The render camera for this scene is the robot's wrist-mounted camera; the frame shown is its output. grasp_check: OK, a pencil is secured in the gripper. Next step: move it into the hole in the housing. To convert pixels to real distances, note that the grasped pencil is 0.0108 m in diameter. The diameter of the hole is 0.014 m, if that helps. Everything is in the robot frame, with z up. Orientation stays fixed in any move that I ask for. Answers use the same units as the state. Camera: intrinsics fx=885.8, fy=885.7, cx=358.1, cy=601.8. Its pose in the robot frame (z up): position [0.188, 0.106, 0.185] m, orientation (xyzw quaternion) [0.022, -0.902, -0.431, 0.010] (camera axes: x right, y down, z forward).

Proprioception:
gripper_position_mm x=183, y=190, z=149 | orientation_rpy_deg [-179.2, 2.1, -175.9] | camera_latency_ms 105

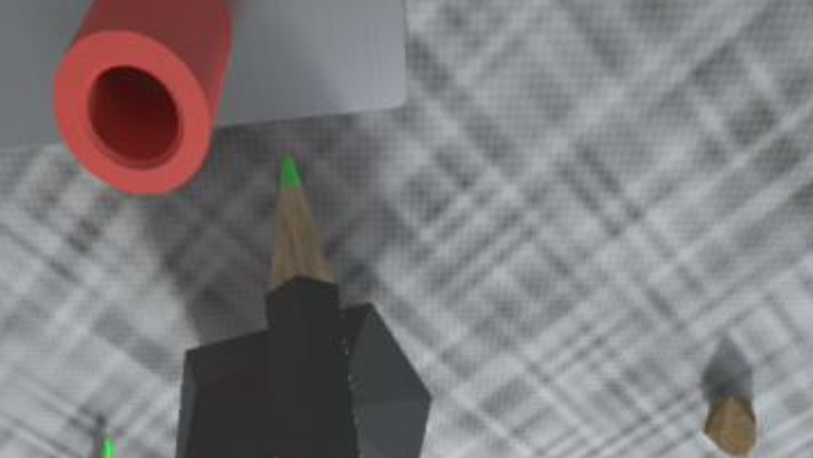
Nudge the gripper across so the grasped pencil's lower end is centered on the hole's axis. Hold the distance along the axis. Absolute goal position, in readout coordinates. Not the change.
x=208, y=193, z=149
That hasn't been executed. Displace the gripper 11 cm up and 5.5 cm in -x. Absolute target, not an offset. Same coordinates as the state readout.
x=128, y=190, z=259
